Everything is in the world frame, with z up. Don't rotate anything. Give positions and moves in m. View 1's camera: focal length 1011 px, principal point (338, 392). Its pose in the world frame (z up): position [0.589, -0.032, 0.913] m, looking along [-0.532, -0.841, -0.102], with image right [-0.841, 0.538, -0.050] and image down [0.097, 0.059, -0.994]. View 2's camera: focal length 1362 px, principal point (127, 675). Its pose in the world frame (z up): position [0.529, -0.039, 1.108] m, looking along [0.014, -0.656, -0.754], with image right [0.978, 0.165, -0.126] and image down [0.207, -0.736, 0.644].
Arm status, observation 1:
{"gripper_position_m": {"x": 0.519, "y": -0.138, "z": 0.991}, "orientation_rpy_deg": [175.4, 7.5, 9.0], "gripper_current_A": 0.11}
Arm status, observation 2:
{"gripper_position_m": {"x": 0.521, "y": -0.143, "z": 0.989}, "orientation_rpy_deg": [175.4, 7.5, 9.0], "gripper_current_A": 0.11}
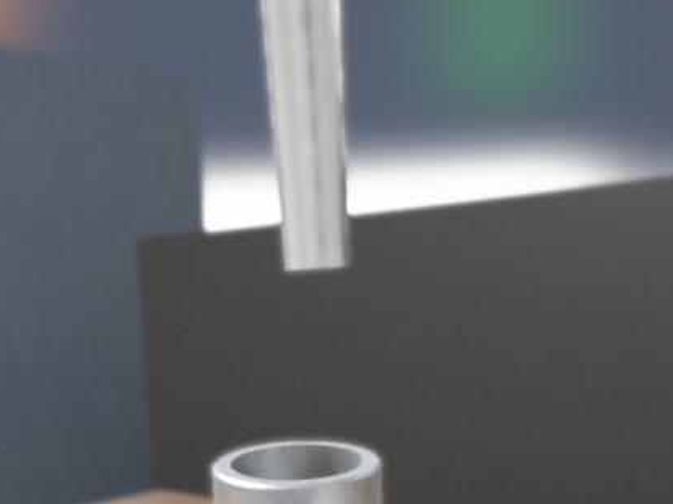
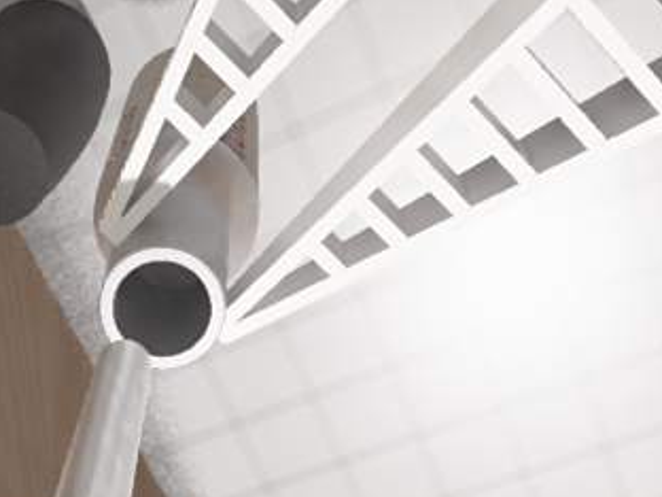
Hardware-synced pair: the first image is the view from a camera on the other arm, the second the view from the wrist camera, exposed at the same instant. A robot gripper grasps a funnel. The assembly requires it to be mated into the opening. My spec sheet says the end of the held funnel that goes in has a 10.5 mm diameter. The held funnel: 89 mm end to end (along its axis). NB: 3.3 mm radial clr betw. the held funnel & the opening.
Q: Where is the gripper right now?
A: {"x": 0.521, "y": -0.143, "z": 0.989}
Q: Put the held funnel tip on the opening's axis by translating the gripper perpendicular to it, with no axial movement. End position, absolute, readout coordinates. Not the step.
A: {"x": 0.525, "y": -0.142, "z": 0.989}
